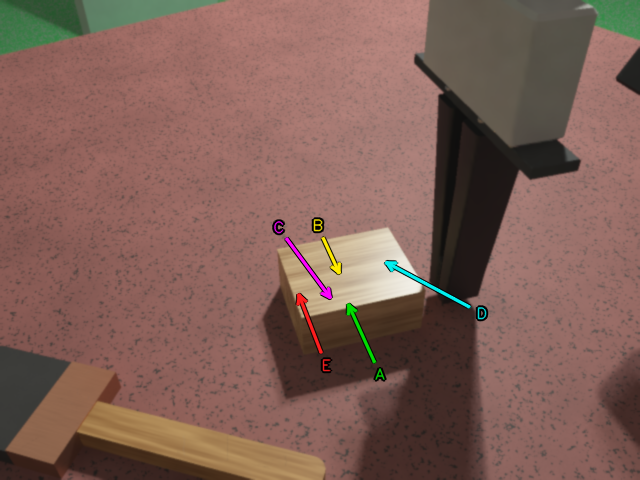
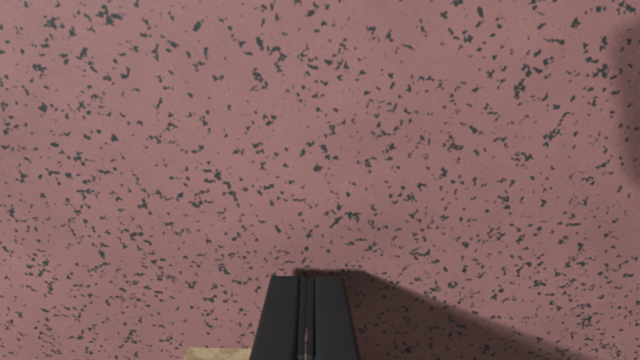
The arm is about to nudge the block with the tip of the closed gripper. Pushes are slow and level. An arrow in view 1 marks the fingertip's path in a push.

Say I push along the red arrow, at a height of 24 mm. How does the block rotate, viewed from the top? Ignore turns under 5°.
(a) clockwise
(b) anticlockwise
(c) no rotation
a
